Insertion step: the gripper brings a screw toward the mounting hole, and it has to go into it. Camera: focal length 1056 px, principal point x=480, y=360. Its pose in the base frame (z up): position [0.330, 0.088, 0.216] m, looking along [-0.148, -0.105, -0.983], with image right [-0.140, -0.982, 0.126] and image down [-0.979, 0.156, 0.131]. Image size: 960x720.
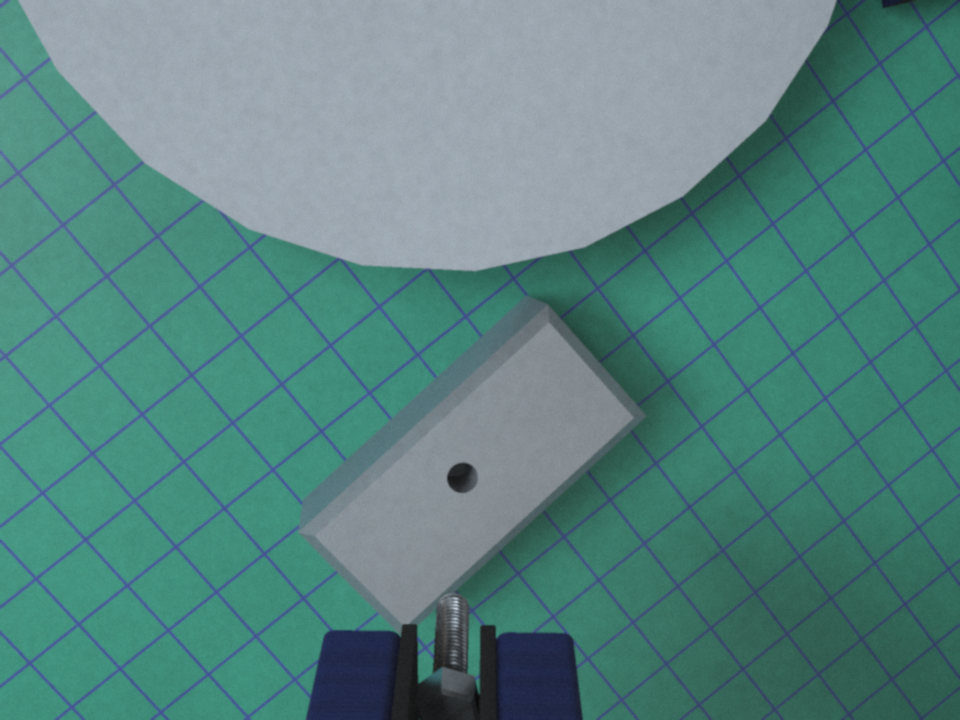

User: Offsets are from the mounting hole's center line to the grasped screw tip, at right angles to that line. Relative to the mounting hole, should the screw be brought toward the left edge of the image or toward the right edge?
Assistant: It should be brought toward the right edge.
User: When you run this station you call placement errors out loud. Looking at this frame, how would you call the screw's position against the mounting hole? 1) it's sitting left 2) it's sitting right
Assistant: 1
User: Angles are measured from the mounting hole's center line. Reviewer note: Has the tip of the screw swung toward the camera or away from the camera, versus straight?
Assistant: The tip has swung 13.2° toward the camera.
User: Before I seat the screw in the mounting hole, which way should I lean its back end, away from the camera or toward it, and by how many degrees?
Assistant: Toward the camera, by 13.2 degrees.
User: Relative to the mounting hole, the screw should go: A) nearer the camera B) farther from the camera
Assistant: A
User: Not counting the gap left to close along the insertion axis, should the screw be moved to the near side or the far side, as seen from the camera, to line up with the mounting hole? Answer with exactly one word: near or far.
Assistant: near
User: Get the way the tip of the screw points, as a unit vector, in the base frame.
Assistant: [0.26, -0.16, -0.95]
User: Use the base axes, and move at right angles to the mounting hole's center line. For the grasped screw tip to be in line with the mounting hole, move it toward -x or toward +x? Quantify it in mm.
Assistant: 7 mm +x
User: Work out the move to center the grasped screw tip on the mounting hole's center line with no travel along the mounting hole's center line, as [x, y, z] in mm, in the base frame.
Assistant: [7.0, -5.8, 0.0]
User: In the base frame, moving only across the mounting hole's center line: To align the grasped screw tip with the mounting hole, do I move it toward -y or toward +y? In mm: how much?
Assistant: 6 mm -y
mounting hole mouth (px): x=462, y=477
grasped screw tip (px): x=453, y=605
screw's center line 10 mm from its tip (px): x=450, y=660
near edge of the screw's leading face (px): x=447, y=592
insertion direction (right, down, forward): [-0.13, -0.13, 0.98]
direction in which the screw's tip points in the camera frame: [0.00, -0.40, 0.92]
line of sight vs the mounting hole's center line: 15.3 degrees
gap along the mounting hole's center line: 32 mm
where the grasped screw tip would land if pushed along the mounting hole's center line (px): x=431, y=529
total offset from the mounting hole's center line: 9 mm
